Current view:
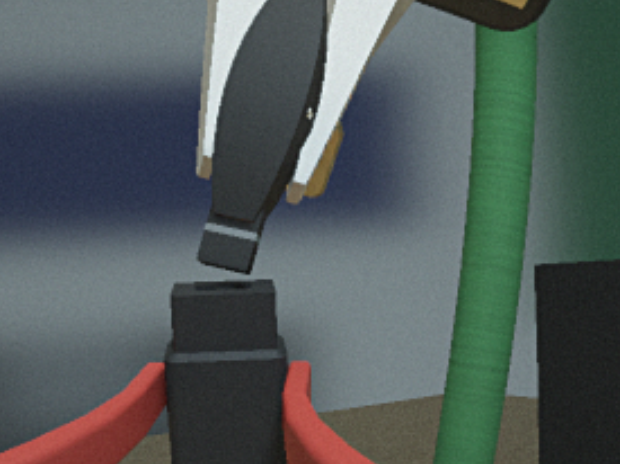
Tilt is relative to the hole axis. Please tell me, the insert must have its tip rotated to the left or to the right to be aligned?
To the right.

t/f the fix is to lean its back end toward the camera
true

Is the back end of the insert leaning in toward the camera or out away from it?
away

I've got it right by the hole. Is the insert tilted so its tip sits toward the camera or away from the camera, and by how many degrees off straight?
Tip toward the camera, 19°
